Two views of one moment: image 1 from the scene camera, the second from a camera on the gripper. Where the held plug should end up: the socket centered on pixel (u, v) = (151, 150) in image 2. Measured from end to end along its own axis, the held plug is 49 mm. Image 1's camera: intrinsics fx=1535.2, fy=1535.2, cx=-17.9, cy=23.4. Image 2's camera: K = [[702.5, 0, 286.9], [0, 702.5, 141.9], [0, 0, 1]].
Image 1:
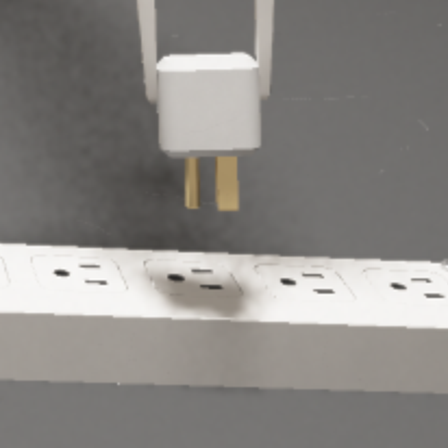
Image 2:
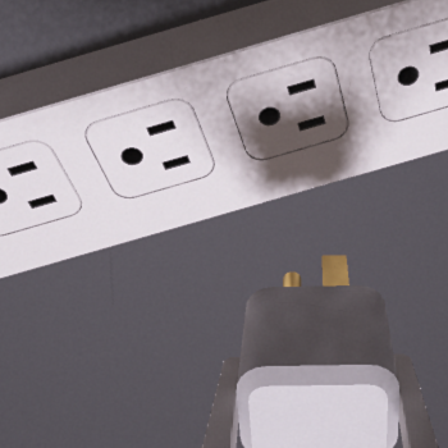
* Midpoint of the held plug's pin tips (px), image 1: (211,207)
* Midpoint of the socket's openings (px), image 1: (78,273)
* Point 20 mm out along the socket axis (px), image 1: (85,220)
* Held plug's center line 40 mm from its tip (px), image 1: (207,85)
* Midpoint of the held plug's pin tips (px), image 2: (314,277)
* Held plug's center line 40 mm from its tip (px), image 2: (317,390)
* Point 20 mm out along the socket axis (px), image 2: (150,194)
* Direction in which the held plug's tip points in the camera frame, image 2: [0.02, -0.42, 0.91]
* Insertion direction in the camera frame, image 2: [-0.14, -0.57, 0.81]
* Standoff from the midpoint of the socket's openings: 38.3 mm
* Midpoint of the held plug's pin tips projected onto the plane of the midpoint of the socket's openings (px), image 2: (292,187)
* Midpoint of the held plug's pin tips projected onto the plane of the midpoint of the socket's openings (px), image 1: (195,313)
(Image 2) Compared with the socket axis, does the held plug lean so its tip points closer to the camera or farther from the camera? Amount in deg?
Farther, 11 degrees
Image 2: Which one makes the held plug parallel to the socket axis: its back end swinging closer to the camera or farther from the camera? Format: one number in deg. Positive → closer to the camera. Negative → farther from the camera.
-11
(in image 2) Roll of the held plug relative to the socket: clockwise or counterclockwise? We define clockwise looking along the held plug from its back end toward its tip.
Clockwise
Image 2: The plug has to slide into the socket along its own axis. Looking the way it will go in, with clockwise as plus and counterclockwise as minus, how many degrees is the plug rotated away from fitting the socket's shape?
+12°
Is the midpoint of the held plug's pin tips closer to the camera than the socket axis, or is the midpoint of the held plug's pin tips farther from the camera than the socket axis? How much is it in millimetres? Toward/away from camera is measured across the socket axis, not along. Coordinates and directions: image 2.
Farther, 19.9 mm
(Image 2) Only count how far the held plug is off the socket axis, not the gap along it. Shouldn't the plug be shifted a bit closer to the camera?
Yes
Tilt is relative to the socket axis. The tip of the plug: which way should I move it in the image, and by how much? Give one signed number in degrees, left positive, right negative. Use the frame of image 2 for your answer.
9°
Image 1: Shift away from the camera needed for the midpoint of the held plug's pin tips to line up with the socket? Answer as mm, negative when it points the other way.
17.2
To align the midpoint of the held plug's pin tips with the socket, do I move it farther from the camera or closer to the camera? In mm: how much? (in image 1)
Farther, 17.2 mm
